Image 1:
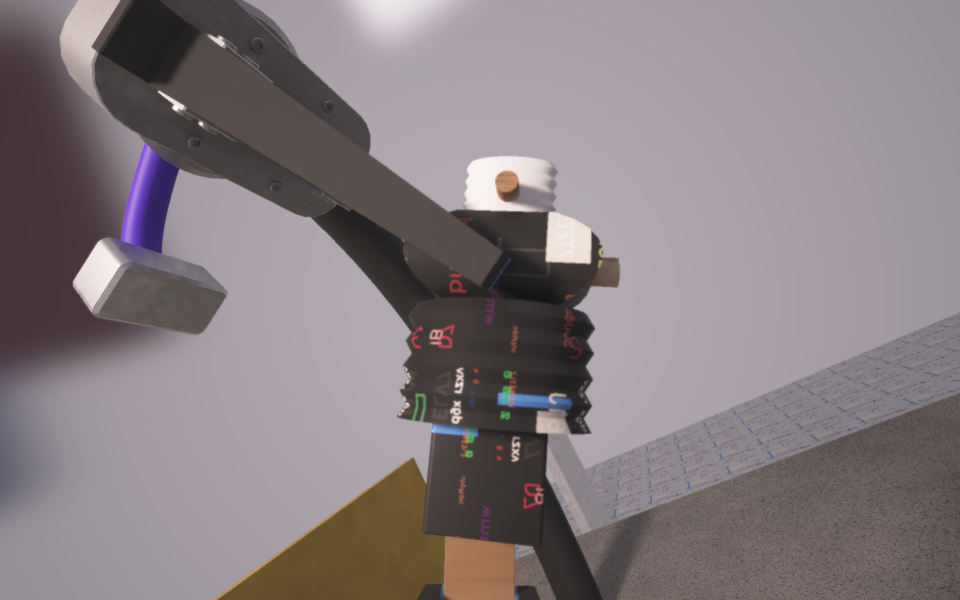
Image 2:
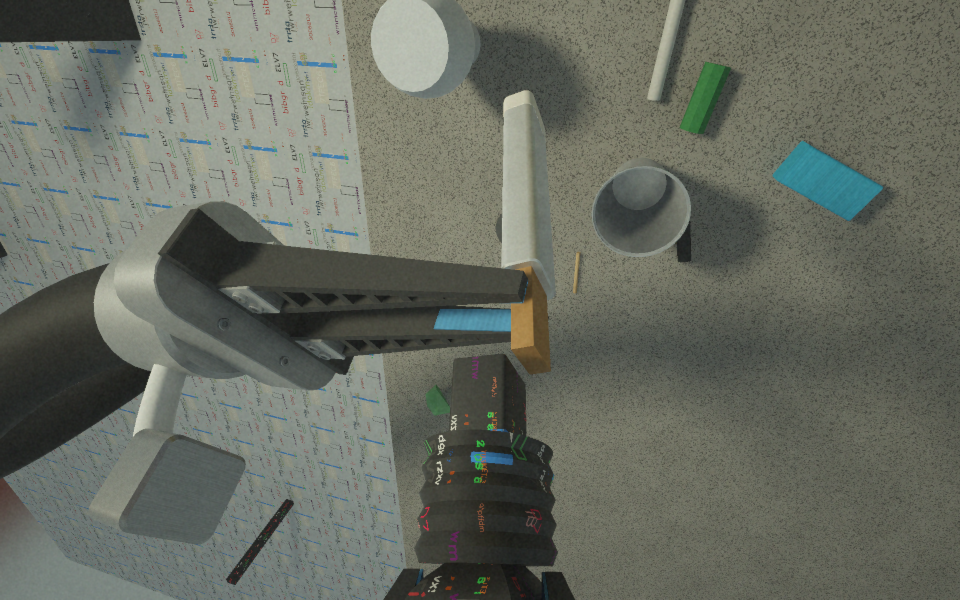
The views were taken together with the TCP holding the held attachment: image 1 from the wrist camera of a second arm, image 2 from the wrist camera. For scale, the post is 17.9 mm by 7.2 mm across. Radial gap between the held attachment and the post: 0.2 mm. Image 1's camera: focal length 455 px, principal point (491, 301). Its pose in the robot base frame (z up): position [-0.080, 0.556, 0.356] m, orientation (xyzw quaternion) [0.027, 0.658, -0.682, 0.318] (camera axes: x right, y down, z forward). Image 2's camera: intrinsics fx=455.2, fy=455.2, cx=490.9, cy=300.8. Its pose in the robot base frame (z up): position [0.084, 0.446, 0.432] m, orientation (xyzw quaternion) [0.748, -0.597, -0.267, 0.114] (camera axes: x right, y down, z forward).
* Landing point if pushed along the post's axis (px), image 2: (491, 369)
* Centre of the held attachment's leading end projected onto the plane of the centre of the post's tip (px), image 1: (484, 535)
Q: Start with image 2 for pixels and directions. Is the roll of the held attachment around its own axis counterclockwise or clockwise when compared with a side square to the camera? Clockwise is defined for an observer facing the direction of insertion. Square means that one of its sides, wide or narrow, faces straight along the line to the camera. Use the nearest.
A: Counterclockwise
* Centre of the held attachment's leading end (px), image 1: (484, 530)
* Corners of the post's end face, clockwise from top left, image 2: (510, 349), (534, 345), (551, 371), (529, 374)
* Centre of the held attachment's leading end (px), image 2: (491, 372)
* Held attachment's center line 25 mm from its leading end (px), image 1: (493, 421)
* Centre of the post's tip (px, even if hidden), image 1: (480, 520)
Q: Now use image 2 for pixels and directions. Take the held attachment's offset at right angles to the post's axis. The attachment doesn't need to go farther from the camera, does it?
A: No, it doesn't.
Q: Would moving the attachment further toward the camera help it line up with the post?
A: Yes
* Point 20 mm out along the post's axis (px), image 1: (482, 442)
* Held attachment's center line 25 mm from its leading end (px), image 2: (489, 453)
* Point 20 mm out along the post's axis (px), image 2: (533, 424)
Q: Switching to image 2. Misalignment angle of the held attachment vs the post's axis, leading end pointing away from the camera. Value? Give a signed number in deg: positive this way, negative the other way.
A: -4
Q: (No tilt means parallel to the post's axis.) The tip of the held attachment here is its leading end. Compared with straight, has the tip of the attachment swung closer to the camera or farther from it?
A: closer
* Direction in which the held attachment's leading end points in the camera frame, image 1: [-0.08, 0.98, -0.20]
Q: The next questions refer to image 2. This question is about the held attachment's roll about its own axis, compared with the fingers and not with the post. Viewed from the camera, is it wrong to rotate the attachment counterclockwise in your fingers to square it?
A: Yes
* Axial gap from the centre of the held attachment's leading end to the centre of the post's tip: 1 mm
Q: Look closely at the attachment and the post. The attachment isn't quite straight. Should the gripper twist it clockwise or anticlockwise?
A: anticlockwise
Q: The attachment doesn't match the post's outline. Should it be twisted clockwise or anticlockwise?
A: anticlockwise
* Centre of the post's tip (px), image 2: (531, 360)
